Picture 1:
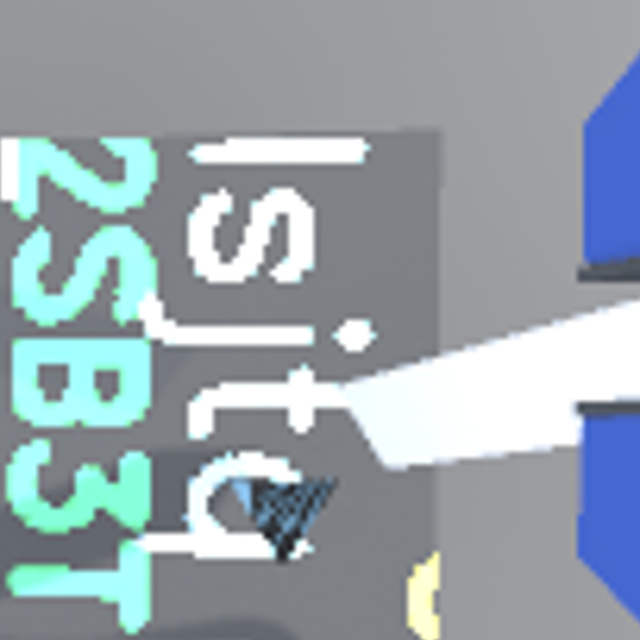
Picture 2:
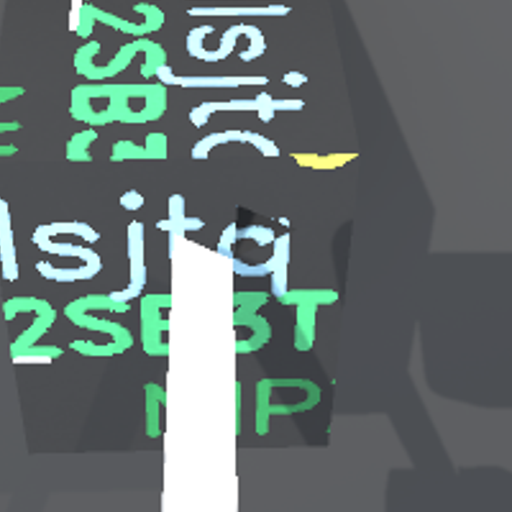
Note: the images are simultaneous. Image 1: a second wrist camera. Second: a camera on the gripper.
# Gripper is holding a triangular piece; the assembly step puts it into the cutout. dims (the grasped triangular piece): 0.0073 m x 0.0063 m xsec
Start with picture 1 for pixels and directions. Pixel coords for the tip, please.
(386, 414)
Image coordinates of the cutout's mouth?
(283, 509)
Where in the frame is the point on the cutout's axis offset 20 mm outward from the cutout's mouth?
(333, 514)
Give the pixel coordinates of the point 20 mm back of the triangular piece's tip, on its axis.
(479, 394)
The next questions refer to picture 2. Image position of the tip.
(193, 260)
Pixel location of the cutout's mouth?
(256, 230)
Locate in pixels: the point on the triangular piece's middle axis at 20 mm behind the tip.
(191, 393)
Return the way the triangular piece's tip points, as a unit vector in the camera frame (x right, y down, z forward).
[0.02, -0.62, 0.78]
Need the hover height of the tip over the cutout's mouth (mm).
10.4
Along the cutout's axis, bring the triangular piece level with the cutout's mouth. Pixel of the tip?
(191, 197)
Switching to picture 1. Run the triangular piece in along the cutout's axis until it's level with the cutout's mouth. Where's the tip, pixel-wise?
(356, 417)
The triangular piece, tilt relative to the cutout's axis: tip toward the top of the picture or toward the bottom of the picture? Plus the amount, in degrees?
2° down
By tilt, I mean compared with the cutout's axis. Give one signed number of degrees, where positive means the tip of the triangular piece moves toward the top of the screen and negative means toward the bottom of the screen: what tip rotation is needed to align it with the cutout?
2
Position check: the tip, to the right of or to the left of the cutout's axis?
right
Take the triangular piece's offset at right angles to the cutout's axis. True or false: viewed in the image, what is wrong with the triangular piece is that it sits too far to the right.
True
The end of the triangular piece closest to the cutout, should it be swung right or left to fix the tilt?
It should be swung right.
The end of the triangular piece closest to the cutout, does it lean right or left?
It leans left.
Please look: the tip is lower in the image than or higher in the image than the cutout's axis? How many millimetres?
7.6 mm higher
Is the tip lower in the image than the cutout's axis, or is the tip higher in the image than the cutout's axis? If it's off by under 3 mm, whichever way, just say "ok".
higher
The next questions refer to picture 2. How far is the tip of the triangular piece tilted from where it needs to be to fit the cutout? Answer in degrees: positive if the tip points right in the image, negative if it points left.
+2°
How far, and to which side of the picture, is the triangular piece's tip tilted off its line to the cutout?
2° to the right
